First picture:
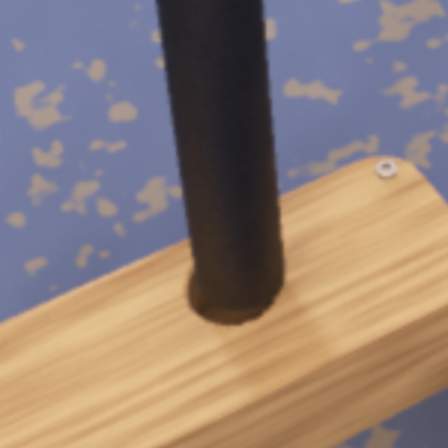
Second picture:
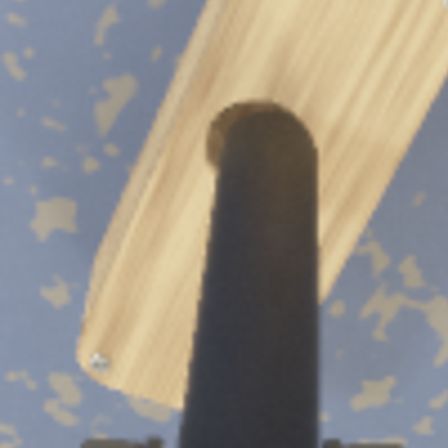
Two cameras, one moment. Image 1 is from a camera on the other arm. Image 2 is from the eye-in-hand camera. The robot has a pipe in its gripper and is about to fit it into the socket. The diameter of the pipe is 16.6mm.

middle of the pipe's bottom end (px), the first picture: [240, 276]
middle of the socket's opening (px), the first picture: [231, 285]
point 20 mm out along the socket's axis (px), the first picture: [219, 216]
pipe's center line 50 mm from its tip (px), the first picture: [216, 64]
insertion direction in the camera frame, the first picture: [-0.01, 0.72, 0.70]
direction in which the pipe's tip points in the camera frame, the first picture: [-0.02, 0.77, 0.63]
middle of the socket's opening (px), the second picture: [256, 146]
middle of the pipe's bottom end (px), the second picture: [268, 155]
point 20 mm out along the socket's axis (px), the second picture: [256, 209]
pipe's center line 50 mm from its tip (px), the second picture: [258, 317]
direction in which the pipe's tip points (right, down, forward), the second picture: [0.06, -0.29, 0.95]
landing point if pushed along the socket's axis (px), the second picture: [268, 143]
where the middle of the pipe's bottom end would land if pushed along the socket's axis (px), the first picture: [242, 289]
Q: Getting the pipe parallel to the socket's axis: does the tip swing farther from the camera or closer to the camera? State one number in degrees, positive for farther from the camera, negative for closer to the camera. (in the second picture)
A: -4
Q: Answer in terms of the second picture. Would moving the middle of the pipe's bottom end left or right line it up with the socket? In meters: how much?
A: left, 0.002 m
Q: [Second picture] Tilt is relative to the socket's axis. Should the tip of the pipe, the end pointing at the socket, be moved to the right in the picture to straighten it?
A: No
